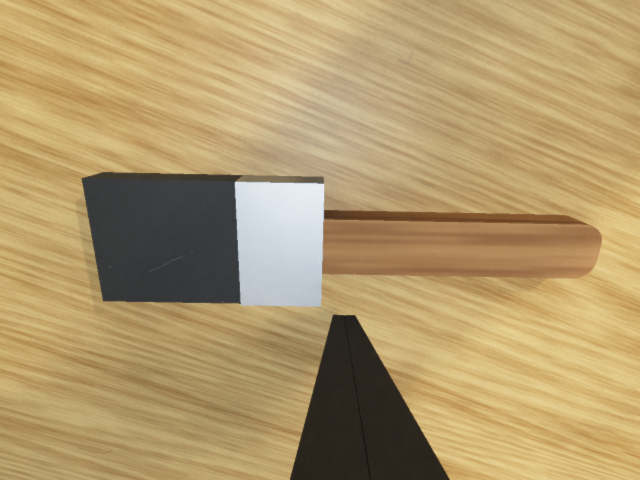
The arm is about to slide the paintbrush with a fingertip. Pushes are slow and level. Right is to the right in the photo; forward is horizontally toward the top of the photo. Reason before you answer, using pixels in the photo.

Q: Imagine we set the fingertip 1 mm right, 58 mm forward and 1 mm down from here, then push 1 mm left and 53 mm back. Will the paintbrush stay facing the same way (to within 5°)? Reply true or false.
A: Center of mass: [309, 241]
Path: [350, 164] to [343, 318]
Looking along the push, its line passes 12 mm left of the center of mass.
Pushing on the left turns it clockwise.
Answer: false
